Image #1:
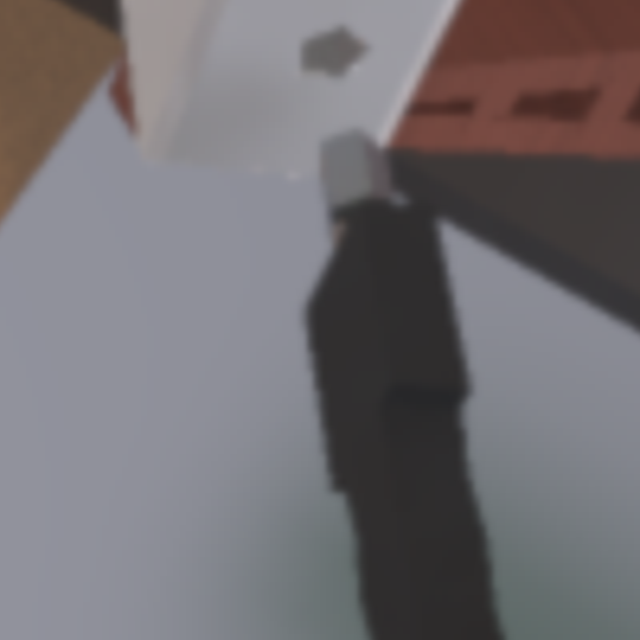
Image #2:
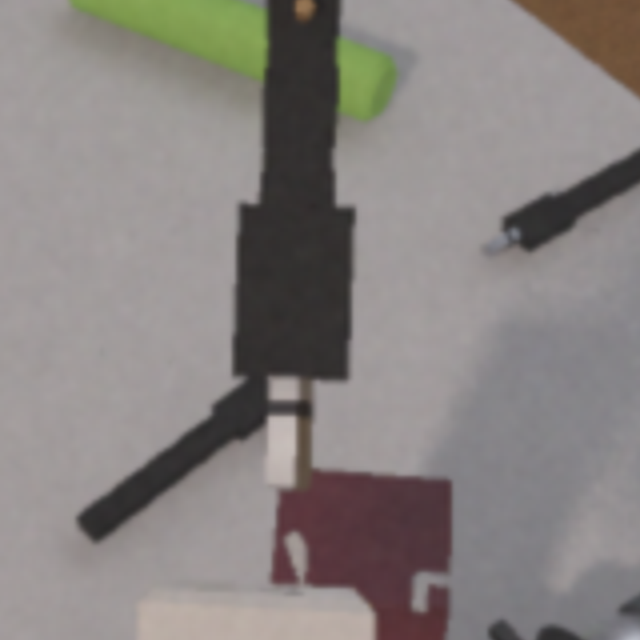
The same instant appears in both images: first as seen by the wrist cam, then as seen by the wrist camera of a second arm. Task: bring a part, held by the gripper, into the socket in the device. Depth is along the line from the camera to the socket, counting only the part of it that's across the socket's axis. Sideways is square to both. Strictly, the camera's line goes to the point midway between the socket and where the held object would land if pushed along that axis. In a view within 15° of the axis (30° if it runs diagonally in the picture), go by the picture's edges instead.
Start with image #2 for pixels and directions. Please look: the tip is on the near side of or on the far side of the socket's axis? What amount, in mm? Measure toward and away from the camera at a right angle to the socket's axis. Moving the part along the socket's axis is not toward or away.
0.0 mm
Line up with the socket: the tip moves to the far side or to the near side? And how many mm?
0.0 mm
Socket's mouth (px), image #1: [331, 54]
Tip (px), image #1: [347, 148]
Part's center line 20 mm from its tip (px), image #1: [391, 394]
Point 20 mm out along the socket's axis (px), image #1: [372, 286]
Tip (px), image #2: [285, 489]
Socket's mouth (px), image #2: [281, 591]
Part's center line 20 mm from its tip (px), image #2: [294, 250]
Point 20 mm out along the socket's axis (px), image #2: [290, 350]
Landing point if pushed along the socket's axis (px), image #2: [281, 591]
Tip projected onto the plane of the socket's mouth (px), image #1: [331, 54]
